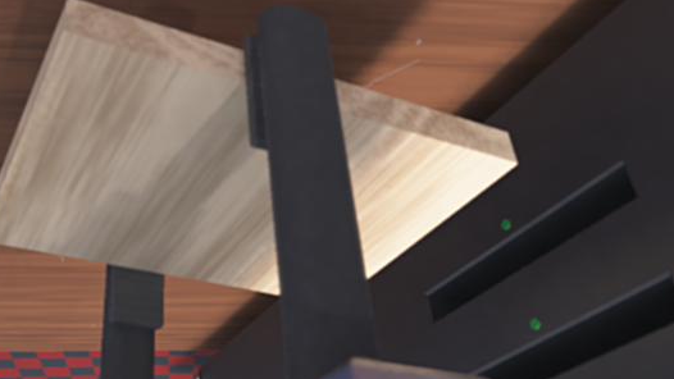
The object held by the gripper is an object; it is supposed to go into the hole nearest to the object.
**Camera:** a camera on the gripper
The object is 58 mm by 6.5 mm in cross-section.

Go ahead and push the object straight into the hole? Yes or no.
Yes. It's lined up and straight, so guide it straight in.
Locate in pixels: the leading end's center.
(410, 229)
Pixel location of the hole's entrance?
(514, 253)
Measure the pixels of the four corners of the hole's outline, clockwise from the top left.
(425, 295), (621, 164), (634, 196), (431, 322)
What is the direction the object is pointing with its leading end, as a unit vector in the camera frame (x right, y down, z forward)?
[0.90, 0.23, 0.37]
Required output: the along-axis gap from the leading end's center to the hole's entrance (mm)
27.0
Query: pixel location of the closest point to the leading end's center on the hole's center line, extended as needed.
(409, 228)
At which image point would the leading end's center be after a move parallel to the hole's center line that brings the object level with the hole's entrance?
(515, 254)
